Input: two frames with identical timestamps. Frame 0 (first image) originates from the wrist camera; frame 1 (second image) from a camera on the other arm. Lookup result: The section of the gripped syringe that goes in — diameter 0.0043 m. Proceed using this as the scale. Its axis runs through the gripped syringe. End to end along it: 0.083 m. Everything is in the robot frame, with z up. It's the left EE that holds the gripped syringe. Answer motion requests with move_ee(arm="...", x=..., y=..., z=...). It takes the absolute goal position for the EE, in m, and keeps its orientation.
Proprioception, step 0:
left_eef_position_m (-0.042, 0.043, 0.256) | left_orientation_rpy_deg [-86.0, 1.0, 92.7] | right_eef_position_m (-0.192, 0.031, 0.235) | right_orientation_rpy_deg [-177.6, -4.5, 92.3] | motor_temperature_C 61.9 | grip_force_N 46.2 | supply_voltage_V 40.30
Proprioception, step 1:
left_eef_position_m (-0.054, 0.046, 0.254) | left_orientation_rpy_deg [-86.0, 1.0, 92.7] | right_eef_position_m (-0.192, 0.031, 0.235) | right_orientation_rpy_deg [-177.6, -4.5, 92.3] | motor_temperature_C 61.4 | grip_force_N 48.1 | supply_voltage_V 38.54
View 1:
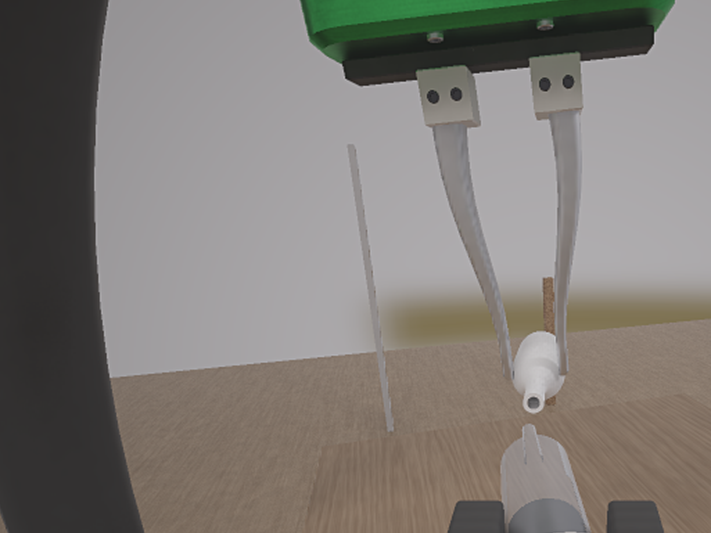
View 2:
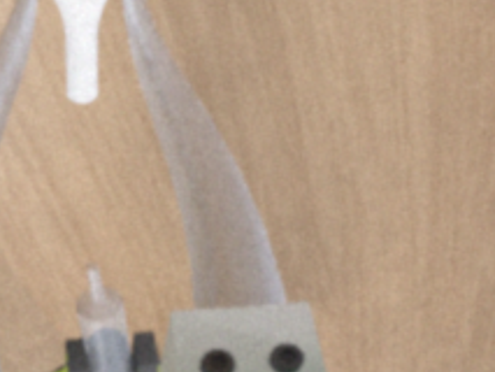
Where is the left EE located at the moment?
(-0.054, 0.046, 0.254)
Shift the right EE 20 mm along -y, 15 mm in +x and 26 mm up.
move_ee(arm="right", x=-0.177, y=0.011, z=0.261)
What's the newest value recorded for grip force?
48.1 N
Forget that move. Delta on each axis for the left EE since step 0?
(-0.012, 0.003, -0.002)
